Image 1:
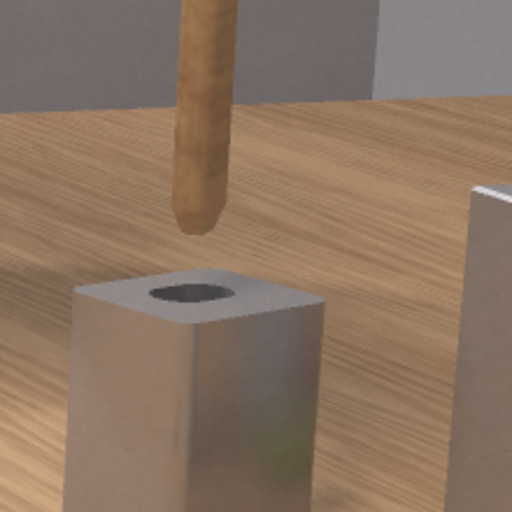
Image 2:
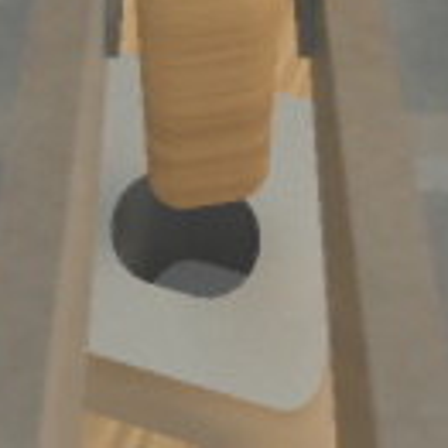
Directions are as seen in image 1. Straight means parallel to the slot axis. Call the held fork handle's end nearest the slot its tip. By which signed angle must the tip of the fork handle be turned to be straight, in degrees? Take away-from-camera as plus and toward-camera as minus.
-4°
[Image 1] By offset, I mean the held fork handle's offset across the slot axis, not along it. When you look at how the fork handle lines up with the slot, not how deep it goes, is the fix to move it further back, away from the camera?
Yes
